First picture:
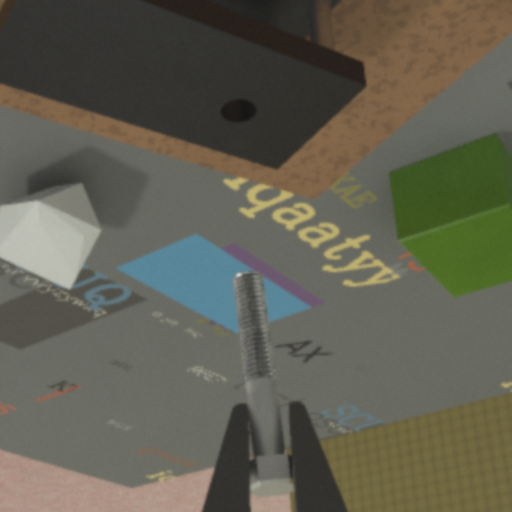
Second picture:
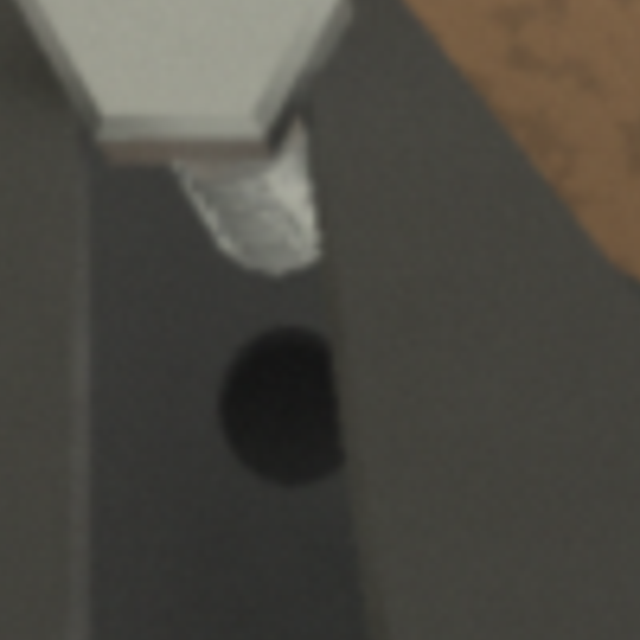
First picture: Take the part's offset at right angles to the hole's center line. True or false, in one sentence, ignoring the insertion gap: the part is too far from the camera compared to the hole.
True, it is too far from the camera.
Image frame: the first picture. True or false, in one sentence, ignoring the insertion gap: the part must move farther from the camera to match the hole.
False, it must not move farther from the camera.
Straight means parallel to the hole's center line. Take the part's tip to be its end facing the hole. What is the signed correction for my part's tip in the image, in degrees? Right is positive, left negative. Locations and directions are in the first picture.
3°
